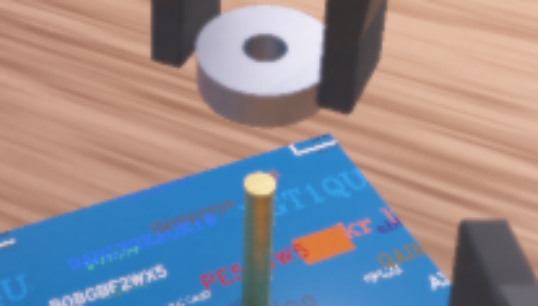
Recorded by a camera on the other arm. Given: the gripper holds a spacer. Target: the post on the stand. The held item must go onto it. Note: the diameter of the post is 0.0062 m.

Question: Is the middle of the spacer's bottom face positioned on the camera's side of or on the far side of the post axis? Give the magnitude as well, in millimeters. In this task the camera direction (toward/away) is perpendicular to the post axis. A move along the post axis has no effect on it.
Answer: far side, 0.5 mm
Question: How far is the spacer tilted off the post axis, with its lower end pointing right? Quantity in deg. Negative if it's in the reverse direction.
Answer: 0.8
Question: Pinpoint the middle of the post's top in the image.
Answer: (259, 183)
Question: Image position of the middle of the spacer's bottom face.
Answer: (264, 81)
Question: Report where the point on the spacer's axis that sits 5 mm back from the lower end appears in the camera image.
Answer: (265, 61)
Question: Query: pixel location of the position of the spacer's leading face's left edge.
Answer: (197, 79)
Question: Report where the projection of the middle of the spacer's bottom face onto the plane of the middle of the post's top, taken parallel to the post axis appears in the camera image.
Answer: (260, 181)
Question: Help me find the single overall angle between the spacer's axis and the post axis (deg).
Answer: 2.3°
